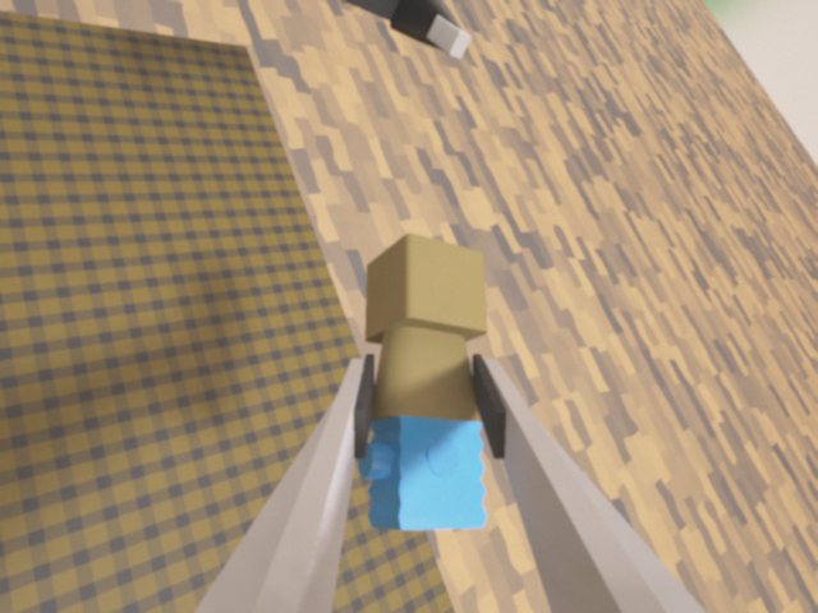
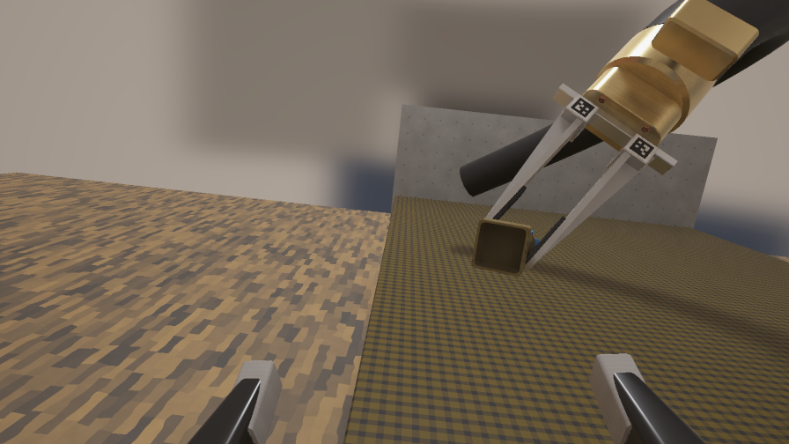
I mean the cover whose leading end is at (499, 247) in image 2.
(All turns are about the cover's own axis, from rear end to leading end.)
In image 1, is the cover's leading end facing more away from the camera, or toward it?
away
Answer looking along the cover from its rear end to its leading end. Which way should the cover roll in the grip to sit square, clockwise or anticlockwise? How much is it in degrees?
29.9 degrees anticlockwise
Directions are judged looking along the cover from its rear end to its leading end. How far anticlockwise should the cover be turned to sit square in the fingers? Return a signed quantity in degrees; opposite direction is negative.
29.9
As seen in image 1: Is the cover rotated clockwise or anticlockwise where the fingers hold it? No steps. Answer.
clockwise
